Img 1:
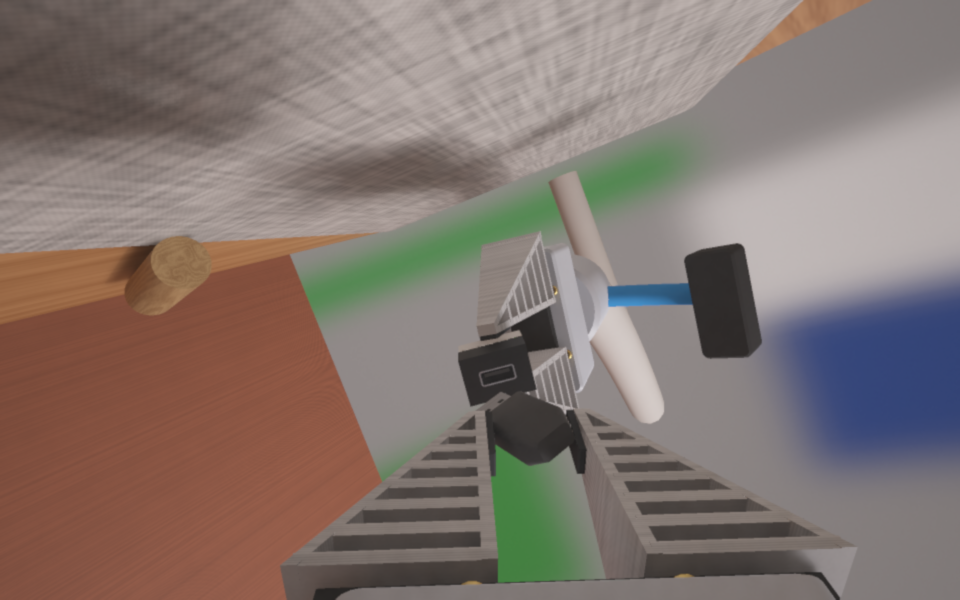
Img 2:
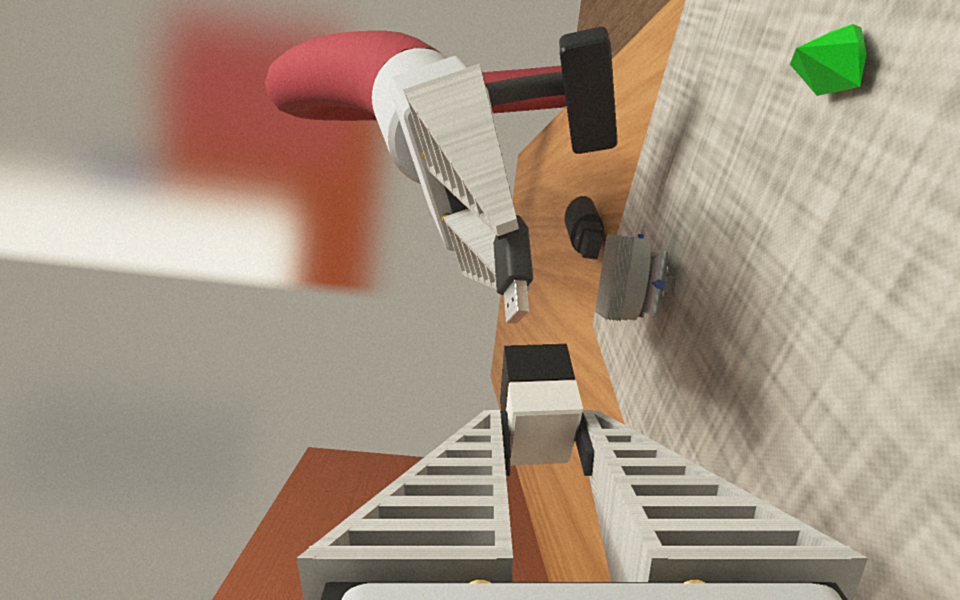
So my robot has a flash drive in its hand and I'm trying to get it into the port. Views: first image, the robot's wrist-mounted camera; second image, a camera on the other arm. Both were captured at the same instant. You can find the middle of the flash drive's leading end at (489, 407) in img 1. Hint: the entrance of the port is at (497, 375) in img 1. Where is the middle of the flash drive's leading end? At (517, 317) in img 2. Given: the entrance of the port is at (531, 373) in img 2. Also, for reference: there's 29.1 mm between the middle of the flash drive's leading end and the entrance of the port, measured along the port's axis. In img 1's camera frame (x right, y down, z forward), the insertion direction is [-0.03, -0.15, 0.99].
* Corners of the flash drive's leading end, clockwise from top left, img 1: (471, 413), (501, 391), (507, 402), (477, 424)
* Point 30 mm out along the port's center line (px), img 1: (503, 403)
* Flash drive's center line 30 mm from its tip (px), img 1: (537, 432)
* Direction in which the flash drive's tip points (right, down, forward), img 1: [-0.42, -0.04, 0.91]
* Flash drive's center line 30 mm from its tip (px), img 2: (511, 243)
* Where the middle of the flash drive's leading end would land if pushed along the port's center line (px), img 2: (528, 382)
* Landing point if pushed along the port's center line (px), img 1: (486, 380)
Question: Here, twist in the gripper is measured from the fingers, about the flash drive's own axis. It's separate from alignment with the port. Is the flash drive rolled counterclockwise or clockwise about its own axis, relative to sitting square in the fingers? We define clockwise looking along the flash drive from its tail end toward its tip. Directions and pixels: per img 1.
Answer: Counterclockwise
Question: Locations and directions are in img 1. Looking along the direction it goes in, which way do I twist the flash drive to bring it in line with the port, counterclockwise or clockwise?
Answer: Twist it 14° clockwise.
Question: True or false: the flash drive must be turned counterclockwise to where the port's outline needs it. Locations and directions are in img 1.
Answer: False
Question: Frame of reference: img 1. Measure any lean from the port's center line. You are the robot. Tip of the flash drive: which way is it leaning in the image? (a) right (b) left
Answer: b
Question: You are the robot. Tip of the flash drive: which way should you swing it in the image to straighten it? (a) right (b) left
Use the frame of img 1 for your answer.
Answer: a
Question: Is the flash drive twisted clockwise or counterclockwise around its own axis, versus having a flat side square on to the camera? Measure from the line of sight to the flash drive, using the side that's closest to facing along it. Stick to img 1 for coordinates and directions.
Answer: Clockwise
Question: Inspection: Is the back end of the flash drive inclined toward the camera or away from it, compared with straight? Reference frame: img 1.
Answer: The back end is inclined 2° toward the camera.
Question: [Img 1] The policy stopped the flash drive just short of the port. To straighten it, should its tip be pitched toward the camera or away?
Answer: Its tip should be pitched toward the camera.
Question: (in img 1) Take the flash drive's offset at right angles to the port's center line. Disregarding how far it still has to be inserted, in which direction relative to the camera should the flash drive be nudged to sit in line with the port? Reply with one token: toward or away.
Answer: toward
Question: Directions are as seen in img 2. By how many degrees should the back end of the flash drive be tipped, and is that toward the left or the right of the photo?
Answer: 4°, toward the left.
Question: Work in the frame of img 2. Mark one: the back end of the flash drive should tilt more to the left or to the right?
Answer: left
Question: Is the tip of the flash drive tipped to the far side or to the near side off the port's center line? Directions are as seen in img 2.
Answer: Far side
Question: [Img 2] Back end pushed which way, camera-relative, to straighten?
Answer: Away from the camera.
